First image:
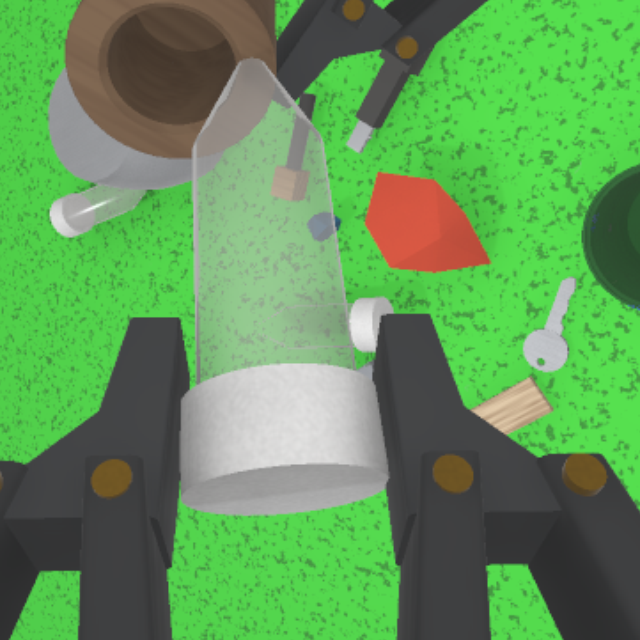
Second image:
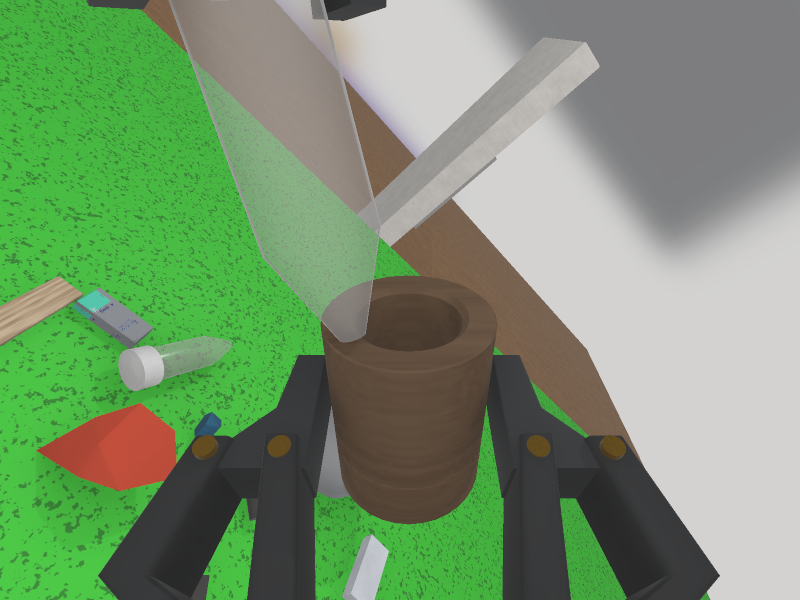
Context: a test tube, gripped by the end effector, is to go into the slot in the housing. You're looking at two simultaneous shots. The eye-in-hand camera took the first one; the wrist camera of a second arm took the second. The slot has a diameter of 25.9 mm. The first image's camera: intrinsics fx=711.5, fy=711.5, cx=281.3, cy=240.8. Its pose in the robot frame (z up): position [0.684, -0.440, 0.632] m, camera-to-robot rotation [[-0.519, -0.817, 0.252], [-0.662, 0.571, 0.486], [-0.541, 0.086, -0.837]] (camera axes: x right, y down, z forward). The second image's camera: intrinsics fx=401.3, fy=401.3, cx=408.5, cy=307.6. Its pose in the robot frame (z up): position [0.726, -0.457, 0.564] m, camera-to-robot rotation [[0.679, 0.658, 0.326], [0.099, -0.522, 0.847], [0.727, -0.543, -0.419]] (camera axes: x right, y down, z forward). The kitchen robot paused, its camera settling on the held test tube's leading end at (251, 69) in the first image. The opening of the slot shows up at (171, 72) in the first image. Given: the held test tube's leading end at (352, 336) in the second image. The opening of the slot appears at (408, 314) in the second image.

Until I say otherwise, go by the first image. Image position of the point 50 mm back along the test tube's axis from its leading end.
(269, 293)
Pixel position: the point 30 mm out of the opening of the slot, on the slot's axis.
(152, 158)
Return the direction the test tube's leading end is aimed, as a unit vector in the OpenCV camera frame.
[-0.08, -0.85, 0.53]
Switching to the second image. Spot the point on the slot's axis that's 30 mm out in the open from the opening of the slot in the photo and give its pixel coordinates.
(408, 188)
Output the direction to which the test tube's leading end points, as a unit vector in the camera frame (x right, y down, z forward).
[0.23, 0.91, 0.33]
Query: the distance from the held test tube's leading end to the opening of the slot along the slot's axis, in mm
1.0 mm
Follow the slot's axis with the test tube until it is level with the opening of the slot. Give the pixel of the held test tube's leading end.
(352, 339)
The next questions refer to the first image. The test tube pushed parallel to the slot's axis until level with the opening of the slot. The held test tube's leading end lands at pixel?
(251, 66)
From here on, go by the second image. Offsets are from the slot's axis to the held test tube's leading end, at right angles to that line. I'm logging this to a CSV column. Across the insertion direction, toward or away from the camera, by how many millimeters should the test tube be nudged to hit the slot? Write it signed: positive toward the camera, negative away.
-9.3
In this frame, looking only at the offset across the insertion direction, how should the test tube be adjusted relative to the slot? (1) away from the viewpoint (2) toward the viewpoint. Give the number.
1
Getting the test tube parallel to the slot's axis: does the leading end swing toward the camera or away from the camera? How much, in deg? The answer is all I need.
away, 13 degrees
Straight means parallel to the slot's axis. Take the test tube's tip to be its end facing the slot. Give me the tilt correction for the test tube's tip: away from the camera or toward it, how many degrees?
Away from the camera, 13°
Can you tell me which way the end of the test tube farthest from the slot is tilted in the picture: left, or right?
Left
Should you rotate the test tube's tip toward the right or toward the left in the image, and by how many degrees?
Toward the left, 12°
